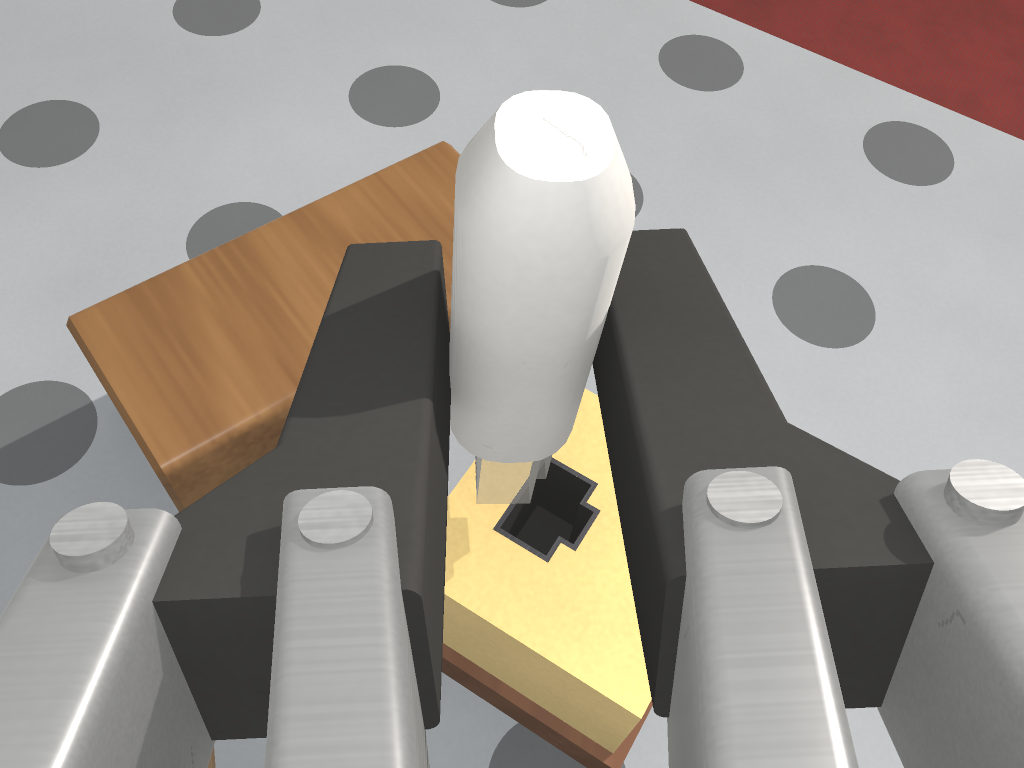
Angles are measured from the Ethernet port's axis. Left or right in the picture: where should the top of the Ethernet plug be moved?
Left
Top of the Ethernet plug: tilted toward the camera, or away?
Toward
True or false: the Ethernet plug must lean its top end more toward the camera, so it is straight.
False
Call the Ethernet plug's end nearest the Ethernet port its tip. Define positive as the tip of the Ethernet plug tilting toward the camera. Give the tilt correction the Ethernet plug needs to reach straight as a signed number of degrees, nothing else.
2
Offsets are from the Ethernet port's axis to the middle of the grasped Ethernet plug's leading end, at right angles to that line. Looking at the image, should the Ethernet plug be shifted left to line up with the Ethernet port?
No
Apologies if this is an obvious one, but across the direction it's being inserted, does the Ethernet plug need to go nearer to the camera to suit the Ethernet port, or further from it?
nearer
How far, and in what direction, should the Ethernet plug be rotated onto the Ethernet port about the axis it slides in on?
35 degrees clockwise
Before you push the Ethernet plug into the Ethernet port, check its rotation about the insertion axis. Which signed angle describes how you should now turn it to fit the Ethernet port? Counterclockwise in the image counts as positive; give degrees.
-35°
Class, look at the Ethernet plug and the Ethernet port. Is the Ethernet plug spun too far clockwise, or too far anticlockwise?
anticlockwise
